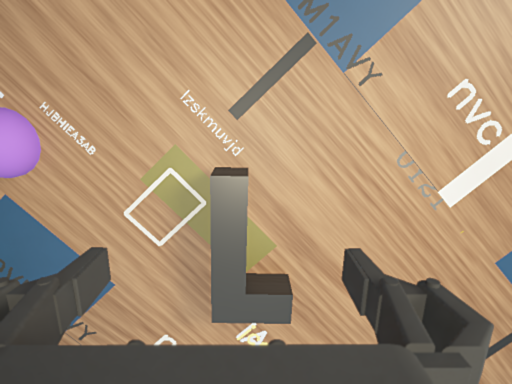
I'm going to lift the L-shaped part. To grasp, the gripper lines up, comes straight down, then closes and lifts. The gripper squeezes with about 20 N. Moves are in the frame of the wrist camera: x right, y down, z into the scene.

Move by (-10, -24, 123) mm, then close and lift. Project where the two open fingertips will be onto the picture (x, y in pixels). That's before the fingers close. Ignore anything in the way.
(165, 202) and (291, 202)

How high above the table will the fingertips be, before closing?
10 mm

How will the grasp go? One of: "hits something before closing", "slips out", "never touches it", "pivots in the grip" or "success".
success

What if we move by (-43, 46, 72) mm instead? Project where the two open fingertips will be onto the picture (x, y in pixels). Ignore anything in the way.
(96, 305) and (252, 305)

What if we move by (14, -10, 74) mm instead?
(179, 224) and (332, 225)

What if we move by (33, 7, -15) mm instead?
(171, 288) and (430, 289)

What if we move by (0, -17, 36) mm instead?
(138, 219) and (325, 220)
